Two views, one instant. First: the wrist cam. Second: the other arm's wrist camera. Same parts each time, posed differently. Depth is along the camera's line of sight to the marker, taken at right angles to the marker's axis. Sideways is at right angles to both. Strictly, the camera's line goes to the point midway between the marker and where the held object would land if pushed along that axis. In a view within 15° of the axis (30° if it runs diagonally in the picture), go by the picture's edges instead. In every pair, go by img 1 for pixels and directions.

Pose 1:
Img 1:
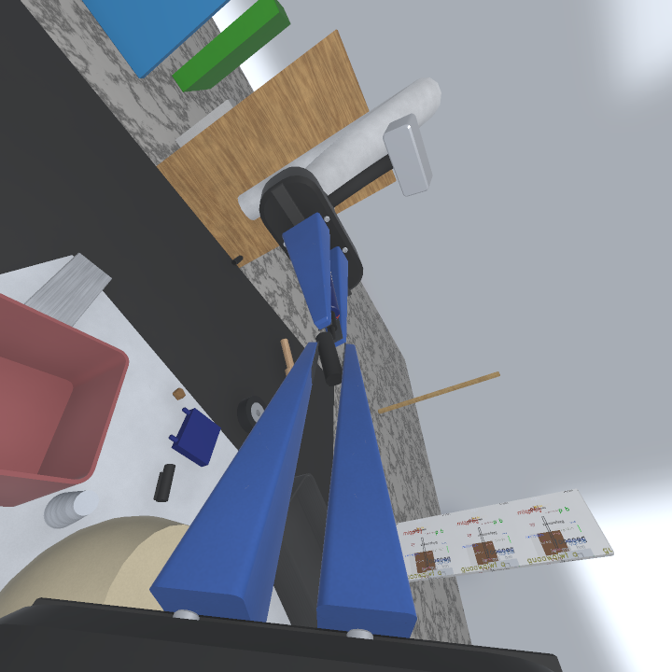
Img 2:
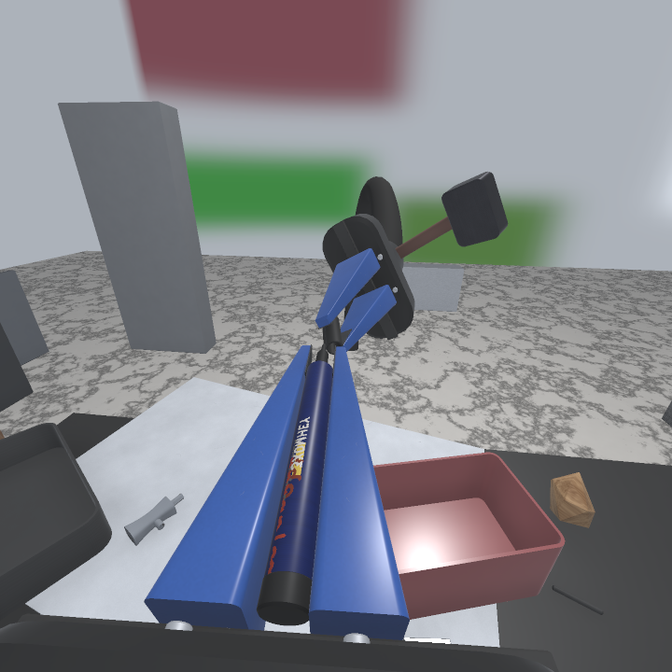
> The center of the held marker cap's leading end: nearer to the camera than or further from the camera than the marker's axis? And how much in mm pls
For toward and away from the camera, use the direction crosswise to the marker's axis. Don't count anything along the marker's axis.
4 mm nearer
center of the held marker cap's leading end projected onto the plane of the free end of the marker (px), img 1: [323, 334]
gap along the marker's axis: 3 mm

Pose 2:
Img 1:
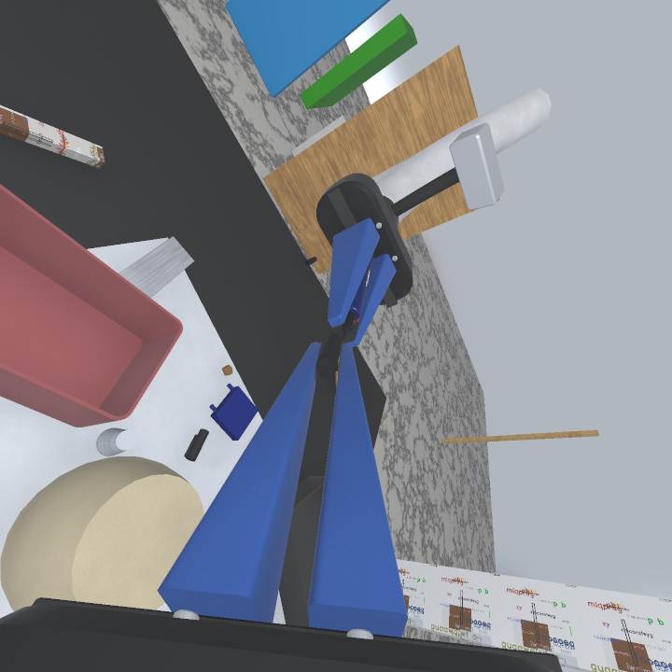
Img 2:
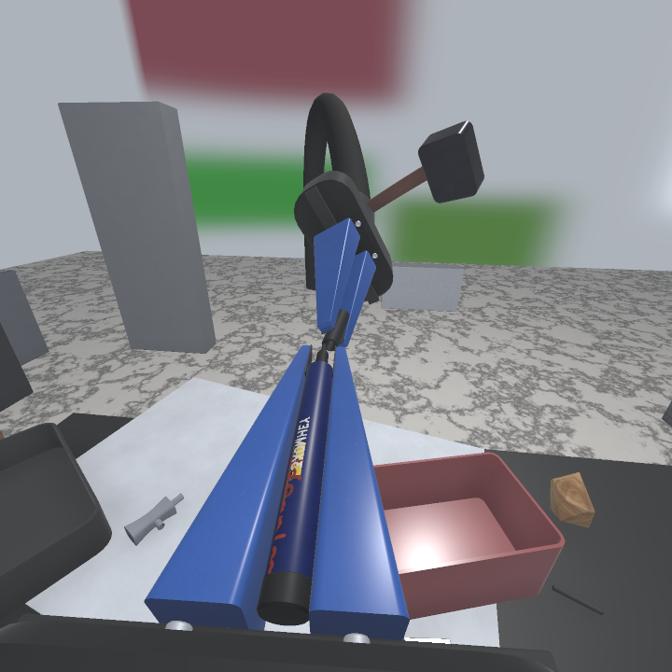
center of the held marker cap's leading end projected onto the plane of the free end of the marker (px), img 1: [337, 336]
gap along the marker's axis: 5 mm

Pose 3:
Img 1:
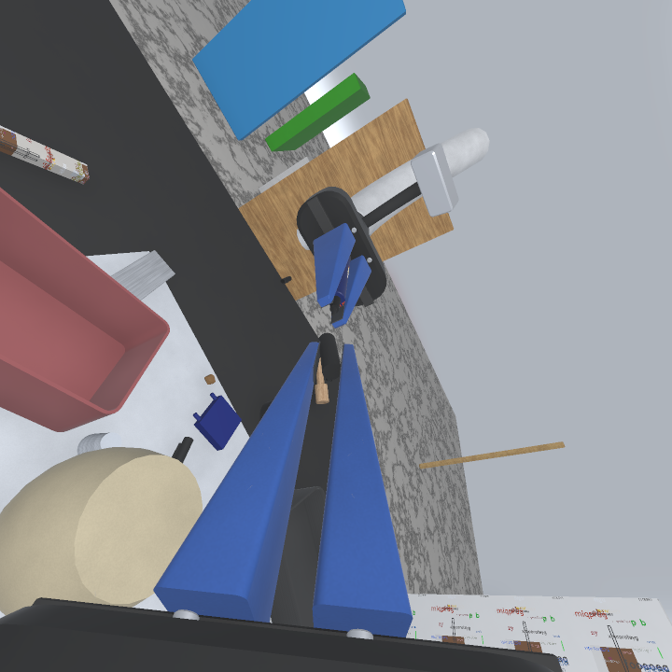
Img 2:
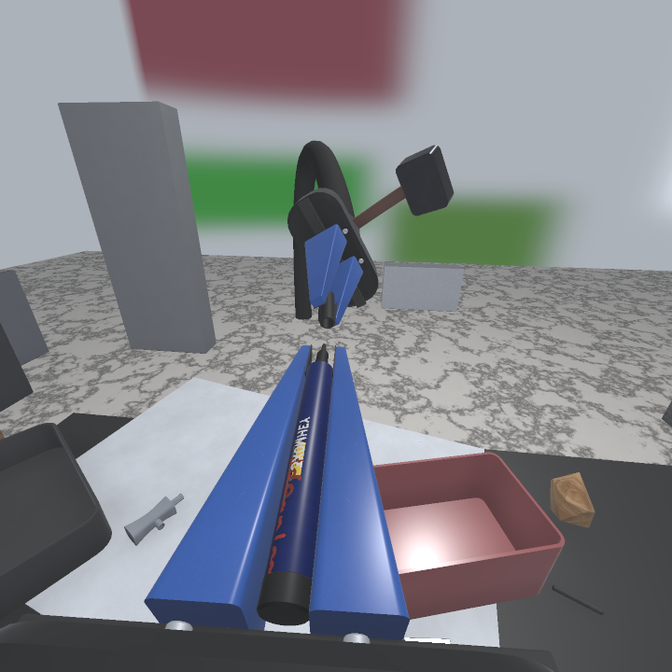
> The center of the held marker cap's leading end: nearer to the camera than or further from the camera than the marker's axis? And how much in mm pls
1 mm further
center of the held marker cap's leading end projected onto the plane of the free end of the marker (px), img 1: [331, 316]
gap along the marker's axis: 29 mm

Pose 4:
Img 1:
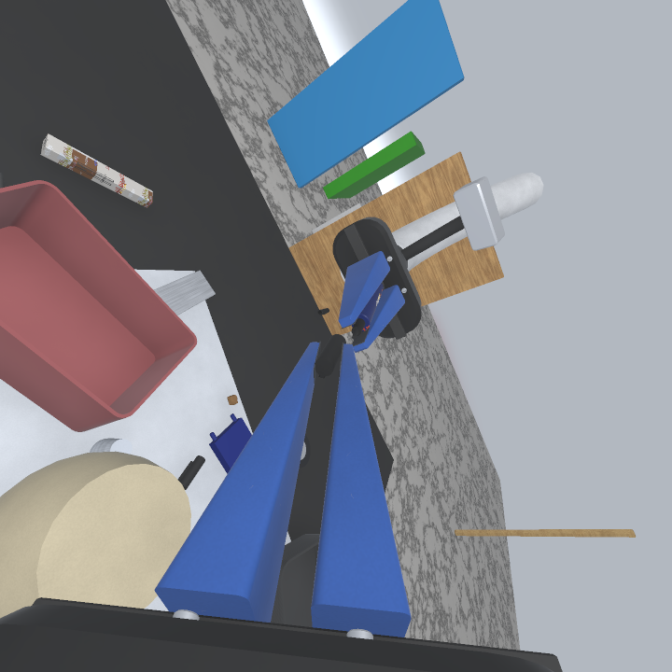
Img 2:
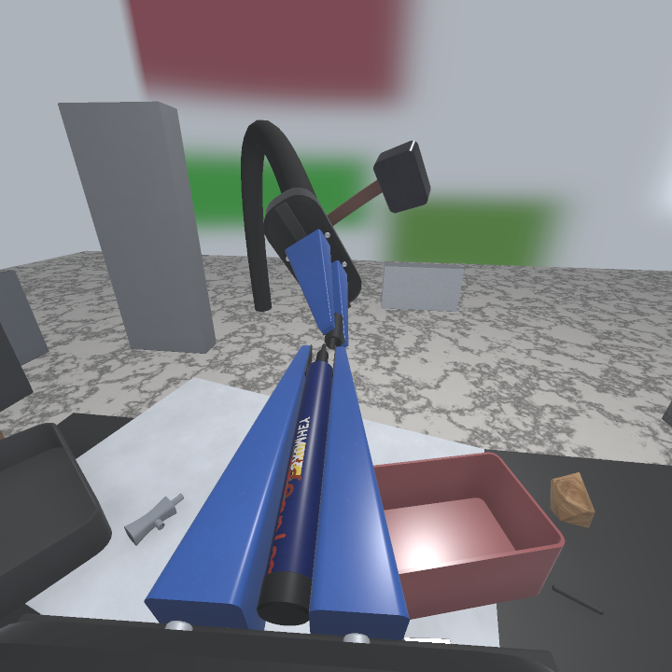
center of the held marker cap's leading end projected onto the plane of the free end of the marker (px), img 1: [342, 334]
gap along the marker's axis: 11 mm

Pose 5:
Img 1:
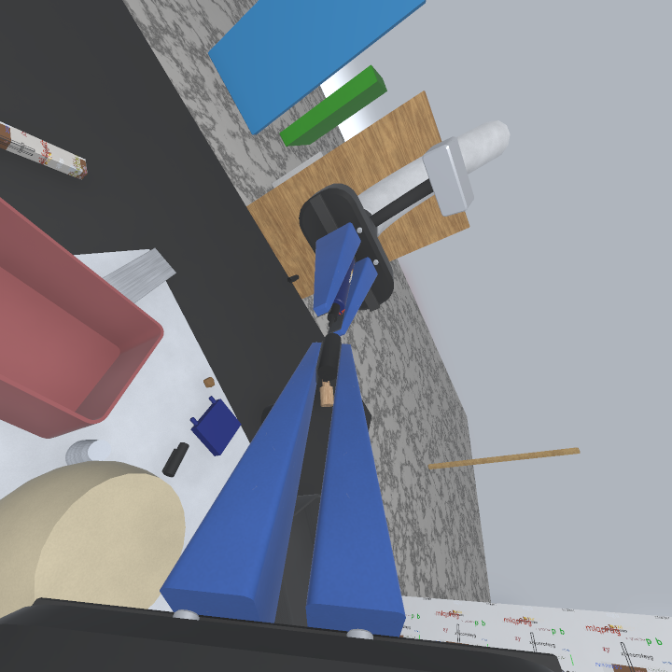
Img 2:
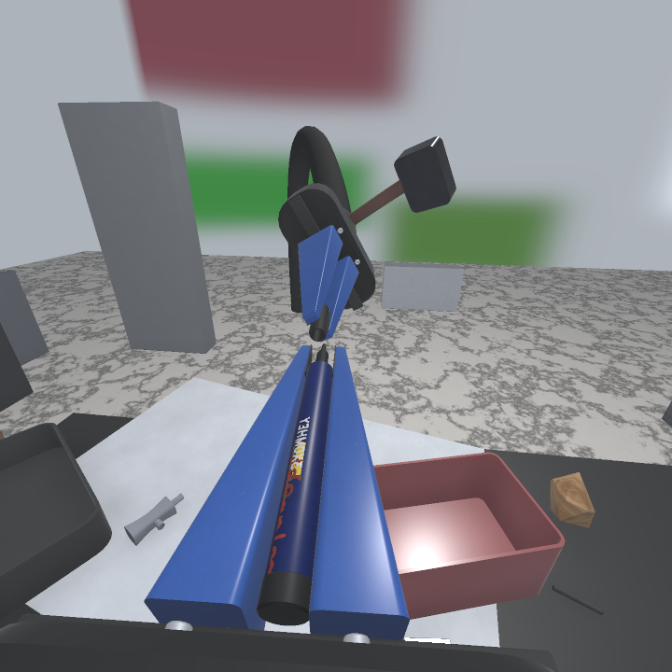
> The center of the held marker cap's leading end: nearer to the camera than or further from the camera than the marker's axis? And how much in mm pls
3 mm further
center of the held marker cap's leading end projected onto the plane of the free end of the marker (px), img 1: [334, 331]
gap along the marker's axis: 10 mm

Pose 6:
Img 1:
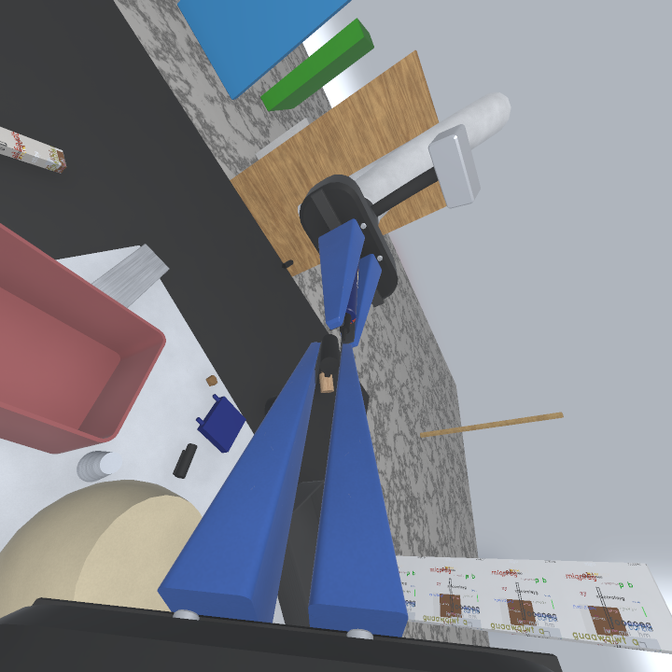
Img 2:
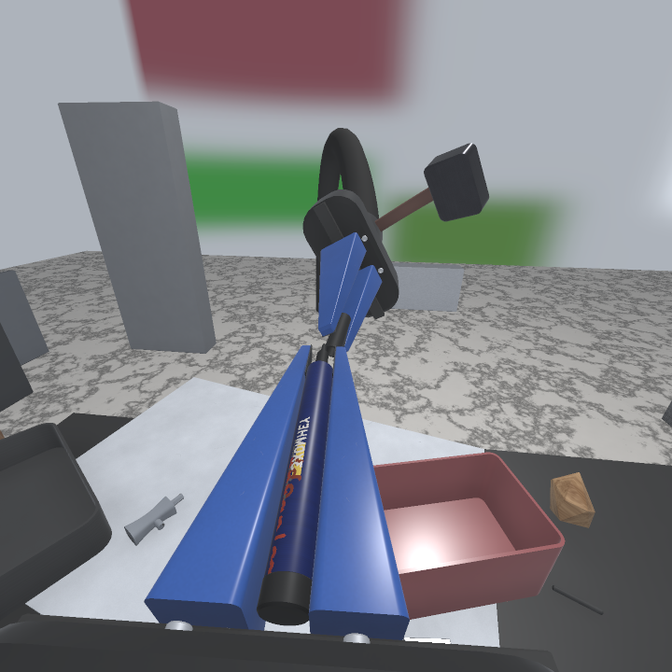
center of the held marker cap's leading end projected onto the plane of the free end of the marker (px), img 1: [330, 338]
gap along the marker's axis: 3 mm
